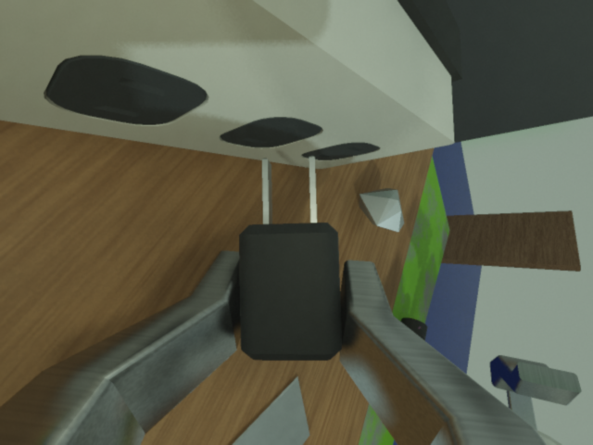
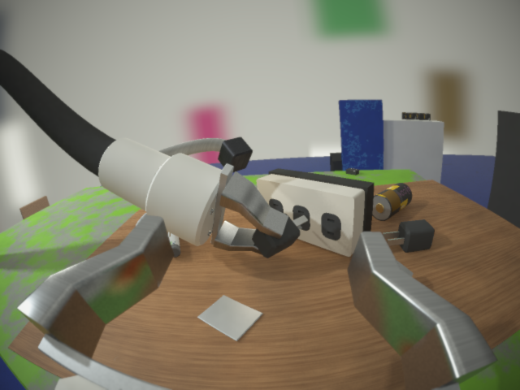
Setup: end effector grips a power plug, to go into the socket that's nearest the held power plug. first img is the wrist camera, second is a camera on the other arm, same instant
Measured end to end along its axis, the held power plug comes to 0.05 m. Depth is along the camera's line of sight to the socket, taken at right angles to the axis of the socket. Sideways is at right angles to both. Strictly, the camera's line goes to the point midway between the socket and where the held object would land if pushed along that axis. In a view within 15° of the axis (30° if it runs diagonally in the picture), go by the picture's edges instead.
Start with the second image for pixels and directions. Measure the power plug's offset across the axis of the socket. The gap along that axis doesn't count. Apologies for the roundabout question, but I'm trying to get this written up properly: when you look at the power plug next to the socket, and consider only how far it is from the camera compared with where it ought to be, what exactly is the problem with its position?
It's too close to the camera
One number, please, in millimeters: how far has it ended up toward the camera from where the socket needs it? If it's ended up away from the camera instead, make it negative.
+5.3 mm
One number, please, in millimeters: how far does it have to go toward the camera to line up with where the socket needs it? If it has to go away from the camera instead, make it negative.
-5.3 mm
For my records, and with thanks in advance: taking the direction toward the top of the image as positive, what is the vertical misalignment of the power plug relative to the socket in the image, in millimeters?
-3.7 mm
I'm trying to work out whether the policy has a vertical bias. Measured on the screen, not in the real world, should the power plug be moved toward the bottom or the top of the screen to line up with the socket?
Top
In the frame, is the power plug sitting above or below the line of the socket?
Below
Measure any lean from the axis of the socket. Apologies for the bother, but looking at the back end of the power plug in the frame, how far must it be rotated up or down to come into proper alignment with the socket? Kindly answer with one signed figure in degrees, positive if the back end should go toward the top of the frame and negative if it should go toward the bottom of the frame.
-3°
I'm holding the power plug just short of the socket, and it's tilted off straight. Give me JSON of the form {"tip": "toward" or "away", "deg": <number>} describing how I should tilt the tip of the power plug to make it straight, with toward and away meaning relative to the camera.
{"tip": "away", "deg": 2}
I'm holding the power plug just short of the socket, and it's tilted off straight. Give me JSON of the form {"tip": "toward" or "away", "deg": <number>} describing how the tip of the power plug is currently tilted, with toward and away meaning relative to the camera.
{"tip": "toward", "deg": 2}
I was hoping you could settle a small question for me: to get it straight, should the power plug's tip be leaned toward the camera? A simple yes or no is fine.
No
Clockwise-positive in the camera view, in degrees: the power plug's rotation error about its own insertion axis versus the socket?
37°
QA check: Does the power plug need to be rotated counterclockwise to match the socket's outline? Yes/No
Yes
